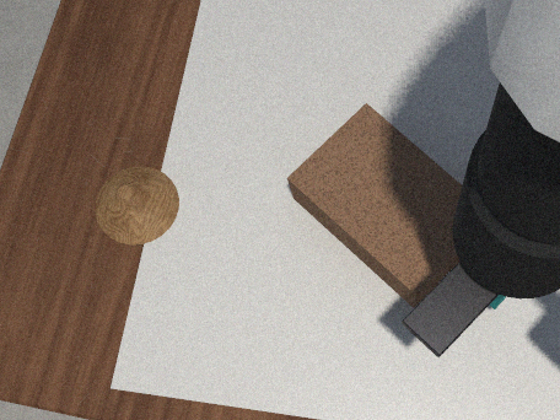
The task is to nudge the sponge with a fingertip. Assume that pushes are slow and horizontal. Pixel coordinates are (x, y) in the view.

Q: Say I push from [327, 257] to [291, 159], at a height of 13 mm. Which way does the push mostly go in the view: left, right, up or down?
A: up

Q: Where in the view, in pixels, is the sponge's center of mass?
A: [390, 206]

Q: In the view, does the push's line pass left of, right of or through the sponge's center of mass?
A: Left of it

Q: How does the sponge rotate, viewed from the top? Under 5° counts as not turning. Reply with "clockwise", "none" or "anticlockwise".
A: clockwise
